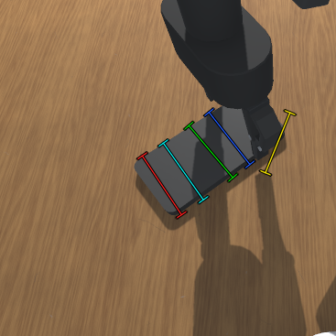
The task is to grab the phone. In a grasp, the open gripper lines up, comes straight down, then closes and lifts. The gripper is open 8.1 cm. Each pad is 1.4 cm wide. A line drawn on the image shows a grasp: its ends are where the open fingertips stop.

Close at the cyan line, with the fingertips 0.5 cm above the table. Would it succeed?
Yes.
